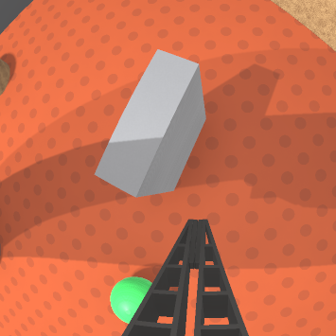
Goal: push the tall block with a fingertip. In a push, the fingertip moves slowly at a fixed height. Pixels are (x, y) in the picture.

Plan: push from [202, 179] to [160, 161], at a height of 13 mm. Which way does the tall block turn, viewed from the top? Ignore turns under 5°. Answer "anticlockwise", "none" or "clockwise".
clockwise
